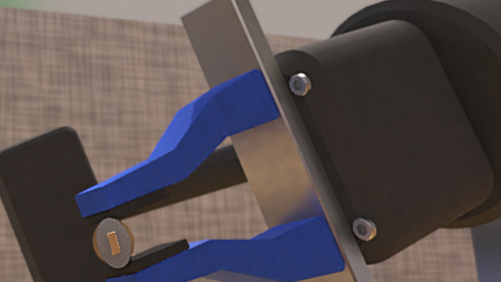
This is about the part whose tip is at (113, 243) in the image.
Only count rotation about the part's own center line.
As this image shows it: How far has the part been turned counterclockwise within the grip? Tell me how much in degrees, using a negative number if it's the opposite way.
-5
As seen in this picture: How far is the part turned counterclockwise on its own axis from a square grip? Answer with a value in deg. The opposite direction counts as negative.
-5
